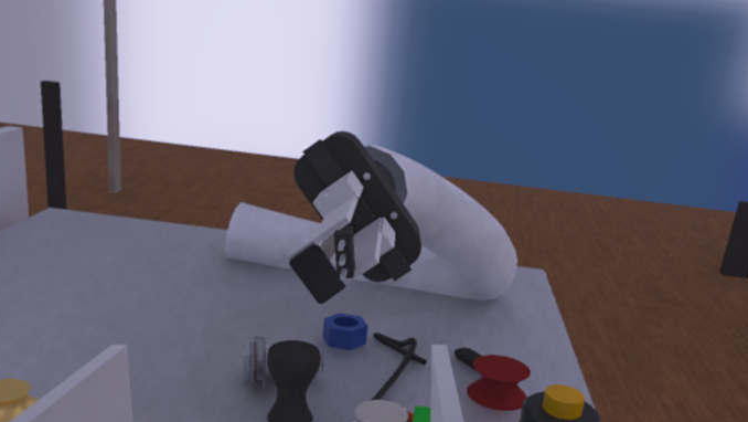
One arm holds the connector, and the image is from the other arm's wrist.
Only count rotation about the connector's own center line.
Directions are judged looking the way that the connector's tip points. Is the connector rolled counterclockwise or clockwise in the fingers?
counterclockwise

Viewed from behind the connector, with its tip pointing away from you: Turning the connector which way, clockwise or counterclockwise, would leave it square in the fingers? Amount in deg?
clockwise, 32°

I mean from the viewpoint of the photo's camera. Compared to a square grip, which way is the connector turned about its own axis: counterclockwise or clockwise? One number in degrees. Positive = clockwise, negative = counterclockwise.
32

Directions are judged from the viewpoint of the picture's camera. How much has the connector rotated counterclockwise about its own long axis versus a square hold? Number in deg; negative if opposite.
-32
